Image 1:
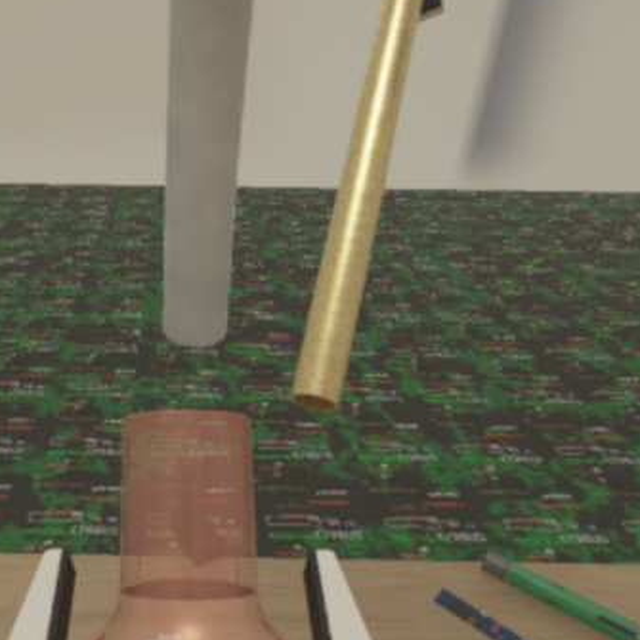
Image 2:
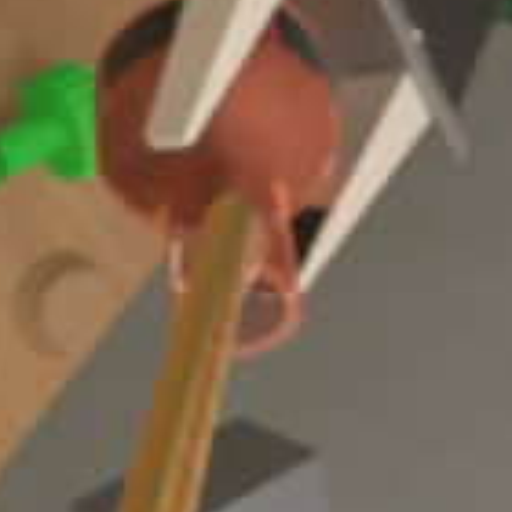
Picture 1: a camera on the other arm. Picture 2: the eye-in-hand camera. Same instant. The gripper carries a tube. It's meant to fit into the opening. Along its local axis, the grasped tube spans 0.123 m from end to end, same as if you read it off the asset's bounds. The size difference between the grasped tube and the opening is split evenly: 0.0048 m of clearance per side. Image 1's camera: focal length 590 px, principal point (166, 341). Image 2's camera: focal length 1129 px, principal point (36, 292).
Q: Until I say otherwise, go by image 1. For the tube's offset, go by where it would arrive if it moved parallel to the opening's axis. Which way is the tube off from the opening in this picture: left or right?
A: right

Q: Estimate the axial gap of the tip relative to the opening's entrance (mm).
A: 1.4 mm

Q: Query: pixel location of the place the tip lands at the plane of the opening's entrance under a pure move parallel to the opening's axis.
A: (314, 410)

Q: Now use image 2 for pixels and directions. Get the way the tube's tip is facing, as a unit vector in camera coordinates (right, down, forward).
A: [0.26, -0.52, 0.81]

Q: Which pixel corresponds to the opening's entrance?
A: (236, 313)

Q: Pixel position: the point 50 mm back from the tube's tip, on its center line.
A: (187, 390)

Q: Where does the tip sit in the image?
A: (232, 217)

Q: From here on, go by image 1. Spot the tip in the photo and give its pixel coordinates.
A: (314, 402)

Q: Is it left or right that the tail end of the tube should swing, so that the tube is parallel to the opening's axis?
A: Left

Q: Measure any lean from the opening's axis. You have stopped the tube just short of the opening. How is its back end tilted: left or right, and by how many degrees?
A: Right, 16.0°

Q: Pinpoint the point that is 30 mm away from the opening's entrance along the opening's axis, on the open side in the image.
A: (184, 277)

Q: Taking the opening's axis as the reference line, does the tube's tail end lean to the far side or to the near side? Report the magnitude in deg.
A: Far side, 6.5°

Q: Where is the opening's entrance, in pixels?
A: (186, 420)

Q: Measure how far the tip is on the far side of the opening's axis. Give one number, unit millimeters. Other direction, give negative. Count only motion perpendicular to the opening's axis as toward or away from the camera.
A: -8.4

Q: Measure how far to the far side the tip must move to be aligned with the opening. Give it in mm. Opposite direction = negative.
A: 8.4

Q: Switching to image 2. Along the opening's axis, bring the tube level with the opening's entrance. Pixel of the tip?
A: (231, 211)

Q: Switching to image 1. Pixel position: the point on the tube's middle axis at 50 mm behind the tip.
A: (364, 175)

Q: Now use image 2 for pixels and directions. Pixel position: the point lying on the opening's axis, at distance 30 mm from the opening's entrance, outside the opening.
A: (252, 440)
